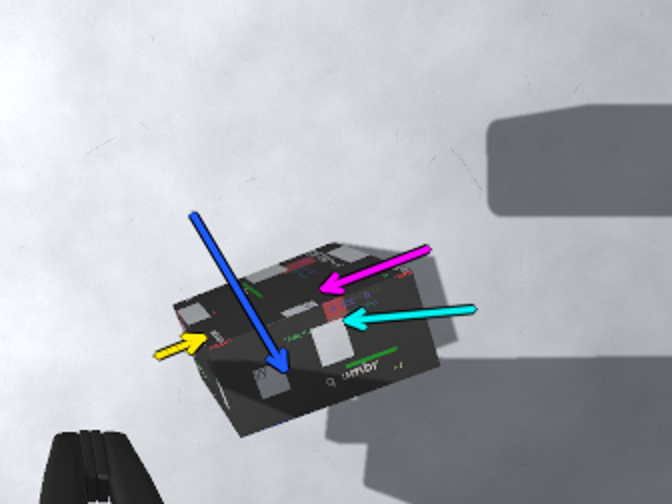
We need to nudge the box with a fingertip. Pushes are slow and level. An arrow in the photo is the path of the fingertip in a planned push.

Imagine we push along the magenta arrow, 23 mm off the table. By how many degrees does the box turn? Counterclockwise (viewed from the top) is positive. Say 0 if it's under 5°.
15
